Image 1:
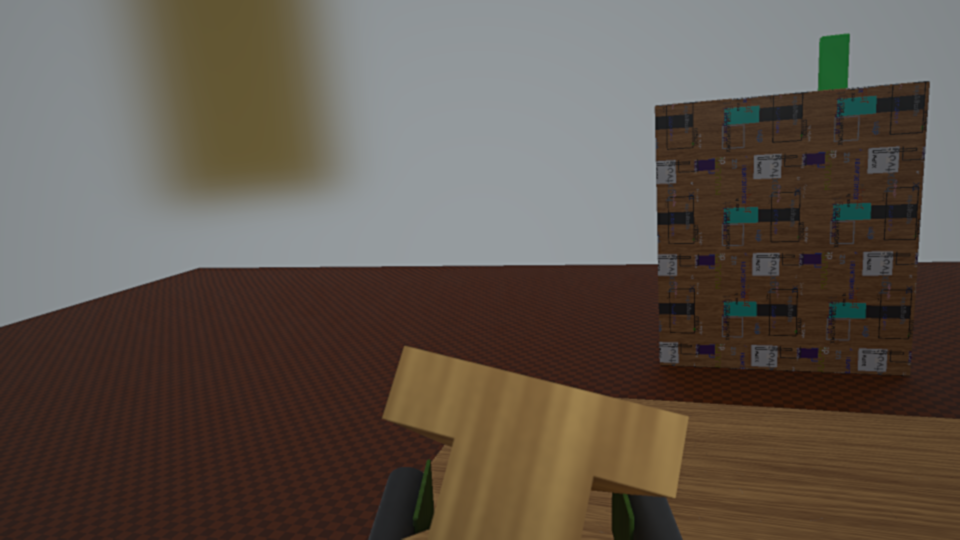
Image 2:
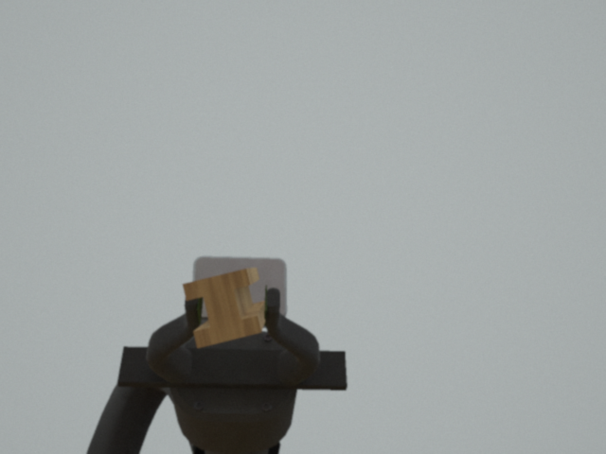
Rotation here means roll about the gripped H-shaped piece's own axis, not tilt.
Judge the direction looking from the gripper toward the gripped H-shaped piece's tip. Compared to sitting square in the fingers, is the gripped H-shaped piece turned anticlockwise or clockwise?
clockwise

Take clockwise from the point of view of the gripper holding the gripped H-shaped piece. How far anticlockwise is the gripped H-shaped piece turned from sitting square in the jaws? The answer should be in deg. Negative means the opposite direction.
-15
